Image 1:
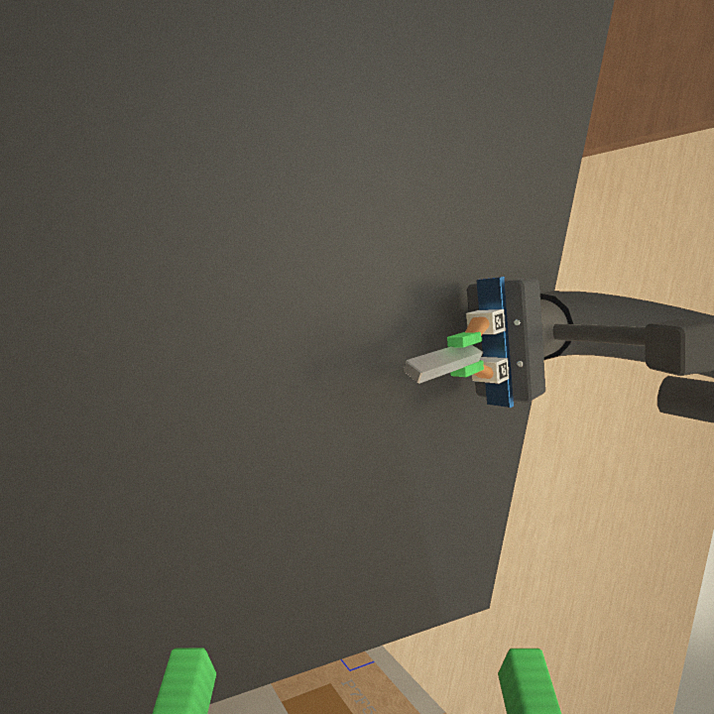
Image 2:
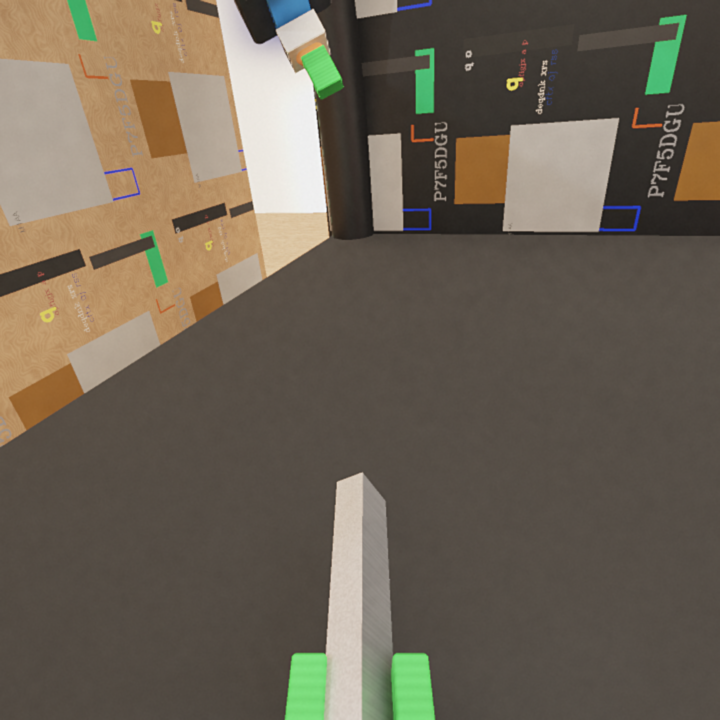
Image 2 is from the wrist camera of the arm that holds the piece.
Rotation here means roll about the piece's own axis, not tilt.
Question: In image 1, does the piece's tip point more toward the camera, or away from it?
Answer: Toward
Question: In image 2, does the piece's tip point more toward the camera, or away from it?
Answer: Away
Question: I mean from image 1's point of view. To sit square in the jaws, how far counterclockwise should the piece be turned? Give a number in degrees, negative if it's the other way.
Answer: +29
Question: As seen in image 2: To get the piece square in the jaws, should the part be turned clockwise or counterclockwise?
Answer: Clockwise
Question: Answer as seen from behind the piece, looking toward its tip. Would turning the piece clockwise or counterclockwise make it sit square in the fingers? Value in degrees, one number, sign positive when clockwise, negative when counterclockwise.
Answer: +29
